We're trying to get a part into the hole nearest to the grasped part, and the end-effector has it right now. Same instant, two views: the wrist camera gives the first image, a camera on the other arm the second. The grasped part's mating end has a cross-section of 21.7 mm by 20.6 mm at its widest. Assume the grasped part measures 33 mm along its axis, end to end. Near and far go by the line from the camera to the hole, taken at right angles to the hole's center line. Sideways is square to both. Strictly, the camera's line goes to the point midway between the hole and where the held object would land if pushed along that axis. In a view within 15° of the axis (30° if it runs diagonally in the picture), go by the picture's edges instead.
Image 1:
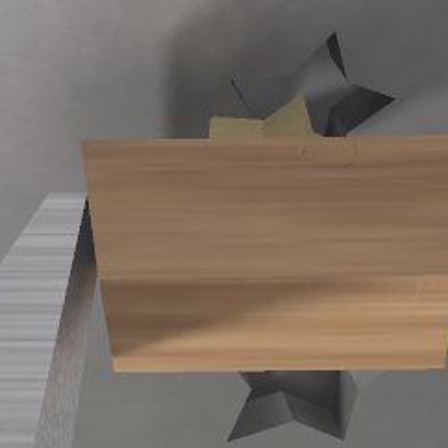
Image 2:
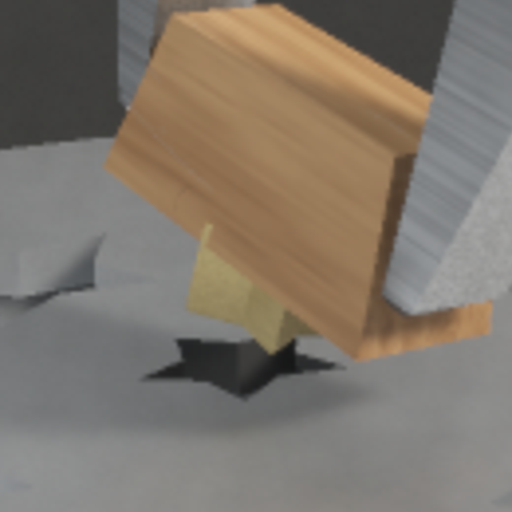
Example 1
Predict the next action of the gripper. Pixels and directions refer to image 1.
Swing the part's tail end 18 deg to the right, pivoting on its tip. Move the part 6 mm to the right and 4 mm further from the camera. Then slide it straight in.
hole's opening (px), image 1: (307, 115)
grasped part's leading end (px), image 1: (278, 151)
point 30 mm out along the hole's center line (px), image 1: (378, 233)
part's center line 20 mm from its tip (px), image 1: (278, 251)
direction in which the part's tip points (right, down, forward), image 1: [0.00, -0.64, 0.77]
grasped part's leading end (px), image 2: (267, 312)
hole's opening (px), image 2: (239, 362)
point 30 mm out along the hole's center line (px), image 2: (229, 140)
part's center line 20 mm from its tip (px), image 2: (305, 170)
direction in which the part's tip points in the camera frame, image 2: [-0.12, 0.83, 0.54]
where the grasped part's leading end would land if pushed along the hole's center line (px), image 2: (270, 376)
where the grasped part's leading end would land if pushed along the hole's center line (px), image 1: (261, 119)
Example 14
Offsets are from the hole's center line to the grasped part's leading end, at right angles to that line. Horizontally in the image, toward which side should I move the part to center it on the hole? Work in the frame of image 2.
The left.
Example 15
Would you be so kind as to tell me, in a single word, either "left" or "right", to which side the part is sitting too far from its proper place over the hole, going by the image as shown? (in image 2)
right
